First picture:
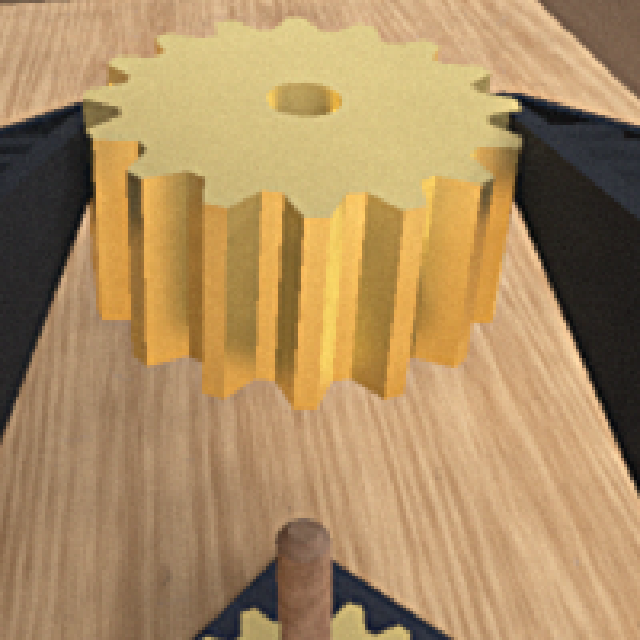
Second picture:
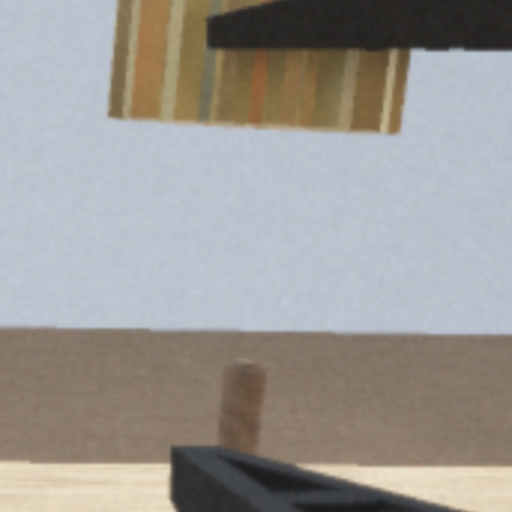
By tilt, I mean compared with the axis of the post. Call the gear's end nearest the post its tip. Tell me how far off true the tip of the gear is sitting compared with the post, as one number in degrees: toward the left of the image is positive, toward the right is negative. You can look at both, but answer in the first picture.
4°
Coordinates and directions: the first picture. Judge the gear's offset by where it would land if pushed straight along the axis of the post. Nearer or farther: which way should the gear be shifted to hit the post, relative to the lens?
Nearer
